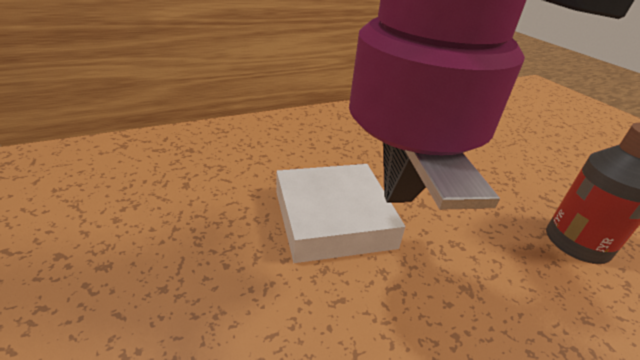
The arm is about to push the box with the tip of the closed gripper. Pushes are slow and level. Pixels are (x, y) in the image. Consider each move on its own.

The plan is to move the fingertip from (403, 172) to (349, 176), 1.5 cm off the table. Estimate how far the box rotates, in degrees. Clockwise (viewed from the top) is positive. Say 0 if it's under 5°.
-16

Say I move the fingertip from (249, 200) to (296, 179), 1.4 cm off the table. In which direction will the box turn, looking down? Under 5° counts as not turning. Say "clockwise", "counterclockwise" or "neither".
clockwise

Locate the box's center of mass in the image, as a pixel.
(334, 207)

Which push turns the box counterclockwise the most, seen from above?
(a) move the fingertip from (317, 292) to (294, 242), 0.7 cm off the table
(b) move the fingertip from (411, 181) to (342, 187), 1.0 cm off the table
(b)

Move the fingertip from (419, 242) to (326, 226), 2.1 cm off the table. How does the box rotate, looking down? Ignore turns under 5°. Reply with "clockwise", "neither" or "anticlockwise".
clockwise

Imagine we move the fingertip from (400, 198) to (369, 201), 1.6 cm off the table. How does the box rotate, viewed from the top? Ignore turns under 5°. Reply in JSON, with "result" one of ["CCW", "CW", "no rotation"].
{"result": "no rotation"}

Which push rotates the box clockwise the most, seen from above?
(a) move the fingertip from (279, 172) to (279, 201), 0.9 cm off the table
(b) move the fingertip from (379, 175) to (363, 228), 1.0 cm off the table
(b)
